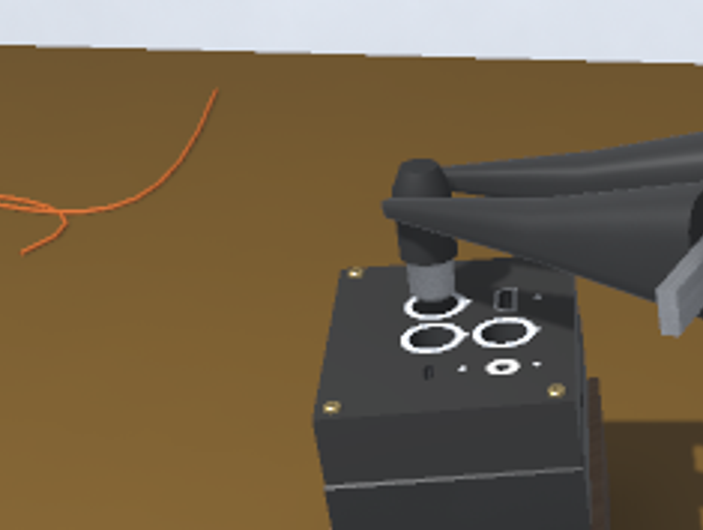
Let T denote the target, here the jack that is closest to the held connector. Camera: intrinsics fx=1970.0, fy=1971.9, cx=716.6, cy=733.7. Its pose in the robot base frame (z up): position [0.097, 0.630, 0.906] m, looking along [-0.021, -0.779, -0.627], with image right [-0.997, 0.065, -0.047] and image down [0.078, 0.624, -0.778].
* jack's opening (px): (435, 305)
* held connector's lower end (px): (433, 295)
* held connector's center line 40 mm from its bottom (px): (419, 173)
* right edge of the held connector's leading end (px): (449, 294)
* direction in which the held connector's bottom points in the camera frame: [0.01, 0.79, 0.61]
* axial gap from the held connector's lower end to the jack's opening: 1.6 mm
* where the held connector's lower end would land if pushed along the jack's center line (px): (434, 300)
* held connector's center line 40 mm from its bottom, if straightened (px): (415, 175)
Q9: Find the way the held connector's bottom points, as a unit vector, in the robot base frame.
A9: [0.03, 0.02, -1.00]
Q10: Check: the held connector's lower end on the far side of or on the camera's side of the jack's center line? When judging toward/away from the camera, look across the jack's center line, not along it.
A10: far side
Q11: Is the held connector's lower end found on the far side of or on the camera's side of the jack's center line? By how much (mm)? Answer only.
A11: far side, 3.6 mm
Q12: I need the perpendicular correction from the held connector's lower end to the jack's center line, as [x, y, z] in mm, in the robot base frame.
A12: [-0.6, 3.6, 0.0]
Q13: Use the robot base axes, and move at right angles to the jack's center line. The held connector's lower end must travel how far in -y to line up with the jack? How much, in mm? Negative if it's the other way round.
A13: -3.6
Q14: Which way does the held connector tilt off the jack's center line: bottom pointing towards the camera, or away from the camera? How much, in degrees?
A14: towards, 1°
